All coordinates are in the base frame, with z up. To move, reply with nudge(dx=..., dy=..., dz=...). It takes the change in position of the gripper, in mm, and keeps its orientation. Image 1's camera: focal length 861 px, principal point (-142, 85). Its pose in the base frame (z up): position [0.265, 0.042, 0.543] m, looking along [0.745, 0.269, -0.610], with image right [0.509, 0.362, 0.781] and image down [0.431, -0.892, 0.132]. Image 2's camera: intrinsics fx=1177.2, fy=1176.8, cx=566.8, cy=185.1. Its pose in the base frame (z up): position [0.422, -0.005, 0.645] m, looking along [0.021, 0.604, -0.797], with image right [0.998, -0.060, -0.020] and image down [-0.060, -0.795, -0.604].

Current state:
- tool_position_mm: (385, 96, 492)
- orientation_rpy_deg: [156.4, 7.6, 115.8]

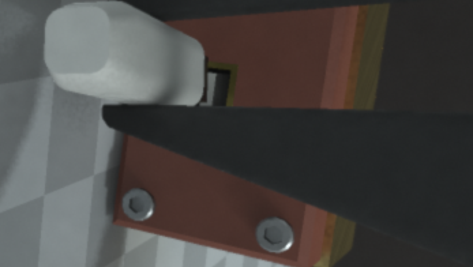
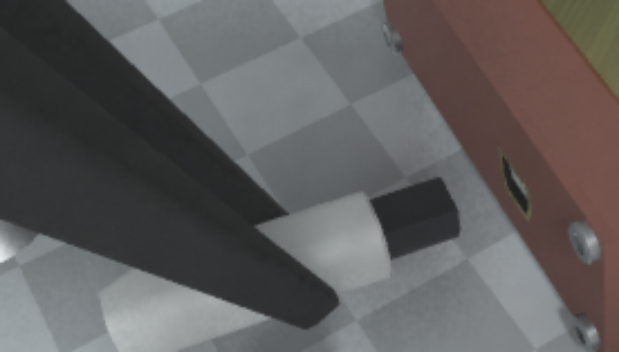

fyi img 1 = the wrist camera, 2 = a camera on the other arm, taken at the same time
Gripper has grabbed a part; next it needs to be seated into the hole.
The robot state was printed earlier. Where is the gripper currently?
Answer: (385, 96, 492)

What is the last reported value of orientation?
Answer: [156.4, 7.6, 115.8]
